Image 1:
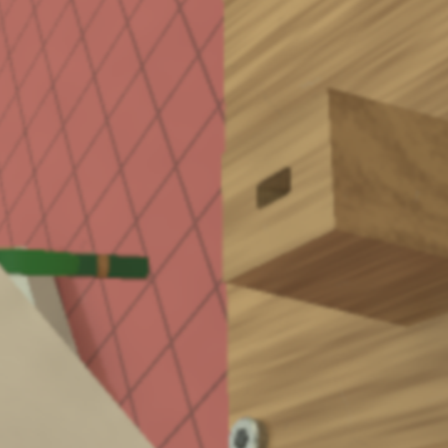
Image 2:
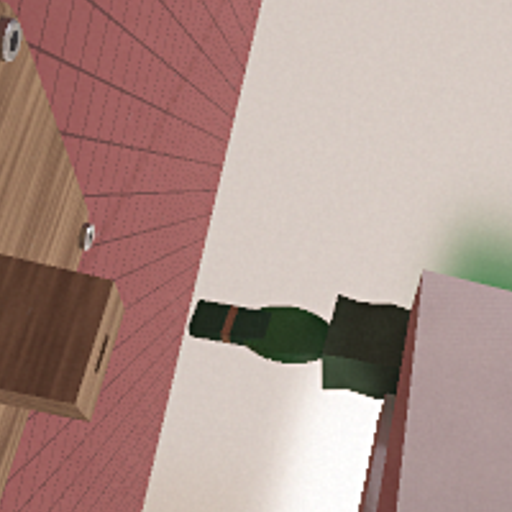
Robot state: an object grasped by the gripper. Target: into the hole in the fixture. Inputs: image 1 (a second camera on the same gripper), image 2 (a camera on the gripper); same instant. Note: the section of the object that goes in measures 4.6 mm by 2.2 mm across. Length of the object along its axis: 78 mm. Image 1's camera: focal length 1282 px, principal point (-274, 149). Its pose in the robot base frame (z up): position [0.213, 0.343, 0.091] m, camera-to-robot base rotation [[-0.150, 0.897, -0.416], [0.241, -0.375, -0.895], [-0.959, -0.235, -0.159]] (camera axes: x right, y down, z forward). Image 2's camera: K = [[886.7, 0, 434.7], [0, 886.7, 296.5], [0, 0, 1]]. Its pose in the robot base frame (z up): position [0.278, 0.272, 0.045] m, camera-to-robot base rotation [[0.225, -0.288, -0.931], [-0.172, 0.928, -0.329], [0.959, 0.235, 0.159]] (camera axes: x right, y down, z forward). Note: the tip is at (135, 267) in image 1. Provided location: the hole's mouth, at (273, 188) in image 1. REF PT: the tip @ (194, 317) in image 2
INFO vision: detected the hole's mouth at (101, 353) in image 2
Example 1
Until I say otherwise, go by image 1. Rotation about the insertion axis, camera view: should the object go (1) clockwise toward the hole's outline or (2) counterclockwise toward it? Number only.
2
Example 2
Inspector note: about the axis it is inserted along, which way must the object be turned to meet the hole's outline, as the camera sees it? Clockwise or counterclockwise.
counterclockwise
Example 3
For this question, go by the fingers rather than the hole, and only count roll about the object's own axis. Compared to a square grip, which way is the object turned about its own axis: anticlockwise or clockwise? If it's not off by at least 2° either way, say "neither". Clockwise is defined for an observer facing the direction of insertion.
Anticlockwise
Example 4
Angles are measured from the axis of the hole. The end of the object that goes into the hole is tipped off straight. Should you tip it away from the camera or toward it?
toward
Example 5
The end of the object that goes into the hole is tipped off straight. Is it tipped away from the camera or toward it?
away
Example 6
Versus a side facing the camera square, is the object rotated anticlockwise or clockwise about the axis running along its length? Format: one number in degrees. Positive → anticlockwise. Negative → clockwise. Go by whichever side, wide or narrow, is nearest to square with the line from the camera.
0
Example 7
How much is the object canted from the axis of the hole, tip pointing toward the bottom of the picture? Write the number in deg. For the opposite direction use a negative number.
-9
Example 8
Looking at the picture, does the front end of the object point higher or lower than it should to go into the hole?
higher
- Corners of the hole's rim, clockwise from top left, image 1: (255, 184), (290, 164), (291, 192), (256, 211)
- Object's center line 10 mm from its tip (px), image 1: (35, 262)
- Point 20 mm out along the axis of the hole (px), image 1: (74, 136)
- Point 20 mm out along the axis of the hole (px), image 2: (255, 387)
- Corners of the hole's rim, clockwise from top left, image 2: (106, 331), (109, 337), (97, 375), (94, 370)
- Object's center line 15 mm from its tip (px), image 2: (313, 339)
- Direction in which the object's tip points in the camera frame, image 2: [-0.98, -0.18, 0.01]
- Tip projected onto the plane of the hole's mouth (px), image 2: (105, 297)
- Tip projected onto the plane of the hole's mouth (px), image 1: (241, 293)
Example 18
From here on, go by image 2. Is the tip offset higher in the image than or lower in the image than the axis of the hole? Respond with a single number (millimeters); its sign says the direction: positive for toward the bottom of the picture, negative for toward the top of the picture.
-6.9
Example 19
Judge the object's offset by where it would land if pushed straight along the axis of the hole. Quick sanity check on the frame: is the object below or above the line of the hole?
Above
